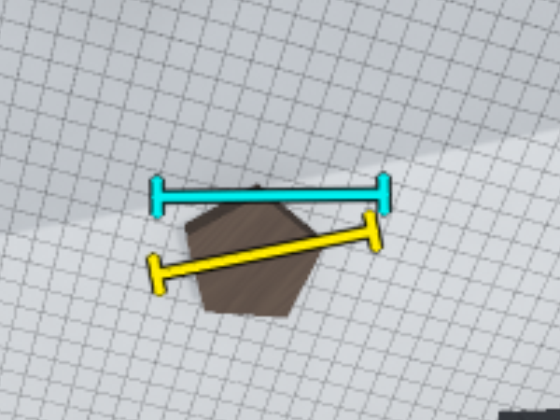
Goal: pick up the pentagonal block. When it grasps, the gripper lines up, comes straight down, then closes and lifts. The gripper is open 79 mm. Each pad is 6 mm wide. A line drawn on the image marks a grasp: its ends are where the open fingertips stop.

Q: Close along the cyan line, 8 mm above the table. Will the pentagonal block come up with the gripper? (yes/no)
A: no
